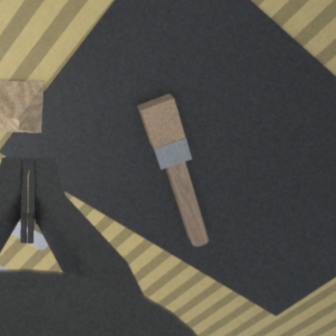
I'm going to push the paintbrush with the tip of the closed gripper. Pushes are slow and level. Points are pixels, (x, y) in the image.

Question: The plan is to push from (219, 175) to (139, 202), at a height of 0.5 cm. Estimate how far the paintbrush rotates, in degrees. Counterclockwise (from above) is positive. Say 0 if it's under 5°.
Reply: -42

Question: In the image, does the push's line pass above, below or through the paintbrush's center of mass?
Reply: Below it

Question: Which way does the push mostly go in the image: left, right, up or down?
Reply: left
